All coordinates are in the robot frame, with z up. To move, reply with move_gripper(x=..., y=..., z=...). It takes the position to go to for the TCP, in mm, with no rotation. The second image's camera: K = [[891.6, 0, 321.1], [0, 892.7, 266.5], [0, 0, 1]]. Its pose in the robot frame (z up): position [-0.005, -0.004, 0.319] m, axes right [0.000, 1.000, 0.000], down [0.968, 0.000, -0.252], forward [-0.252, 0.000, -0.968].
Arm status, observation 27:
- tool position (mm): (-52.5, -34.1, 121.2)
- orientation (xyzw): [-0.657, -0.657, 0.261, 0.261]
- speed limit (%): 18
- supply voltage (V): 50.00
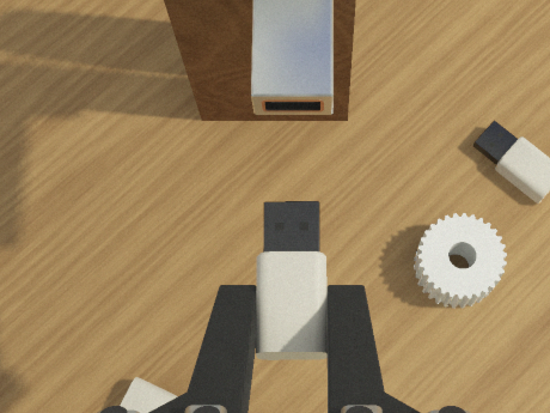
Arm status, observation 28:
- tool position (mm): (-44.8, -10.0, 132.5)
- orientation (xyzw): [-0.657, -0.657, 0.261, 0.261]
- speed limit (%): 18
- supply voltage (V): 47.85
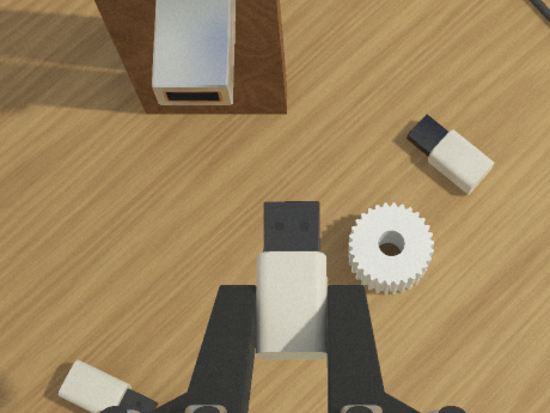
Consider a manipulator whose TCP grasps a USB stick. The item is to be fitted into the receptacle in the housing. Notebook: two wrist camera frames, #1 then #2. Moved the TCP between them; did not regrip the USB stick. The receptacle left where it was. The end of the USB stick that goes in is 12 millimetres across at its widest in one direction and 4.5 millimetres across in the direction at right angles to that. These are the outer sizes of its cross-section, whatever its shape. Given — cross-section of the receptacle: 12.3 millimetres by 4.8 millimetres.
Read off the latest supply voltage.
47.85 V

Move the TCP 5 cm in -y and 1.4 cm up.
move_gripper(x=-44.8, y=-60.0, z=146.5)

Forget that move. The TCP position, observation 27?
(-52.5, -34.1, 121.2)
